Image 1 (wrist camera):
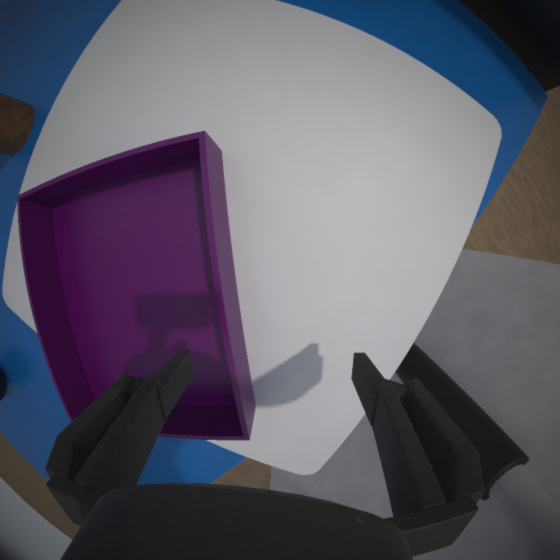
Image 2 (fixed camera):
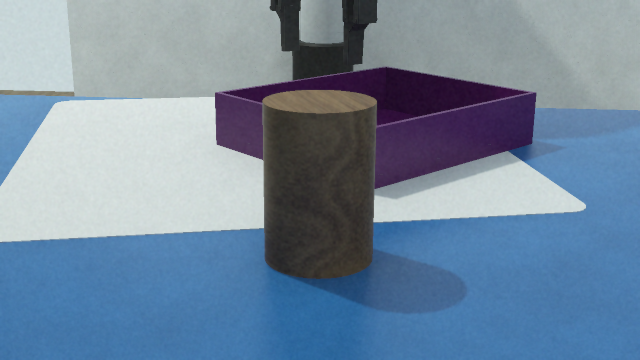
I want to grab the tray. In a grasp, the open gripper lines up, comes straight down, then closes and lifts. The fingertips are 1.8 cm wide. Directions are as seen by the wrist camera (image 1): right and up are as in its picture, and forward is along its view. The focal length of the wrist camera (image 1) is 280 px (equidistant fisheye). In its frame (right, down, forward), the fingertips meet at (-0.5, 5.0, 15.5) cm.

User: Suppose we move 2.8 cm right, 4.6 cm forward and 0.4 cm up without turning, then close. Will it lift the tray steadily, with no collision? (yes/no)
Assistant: no

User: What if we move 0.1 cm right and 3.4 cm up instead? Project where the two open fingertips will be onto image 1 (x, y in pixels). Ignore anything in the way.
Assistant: (191, 308) and (356, 309)

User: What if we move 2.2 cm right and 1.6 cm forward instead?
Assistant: (231, 358) and (378, 357)

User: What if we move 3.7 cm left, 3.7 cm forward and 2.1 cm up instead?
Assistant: (158, 319) and (287, 322)

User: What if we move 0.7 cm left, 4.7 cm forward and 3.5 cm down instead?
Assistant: (203, 387) and (325, 390)

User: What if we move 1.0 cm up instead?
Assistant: (190, 348) and (353, 350)

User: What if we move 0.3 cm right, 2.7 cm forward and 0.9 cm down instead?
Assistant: (208, 365) and (346, 366)
